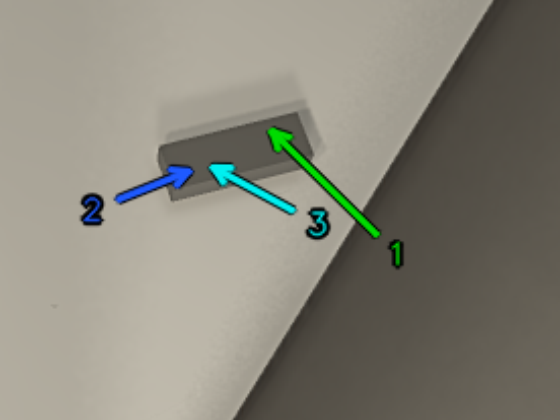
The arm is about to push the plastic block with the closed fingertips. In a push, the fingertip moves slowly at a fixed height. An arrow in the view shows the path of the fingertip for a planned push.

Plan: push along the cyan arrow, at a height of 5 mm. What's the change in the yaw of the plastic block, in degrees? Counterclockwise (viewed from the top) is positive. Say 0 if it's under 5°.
-19
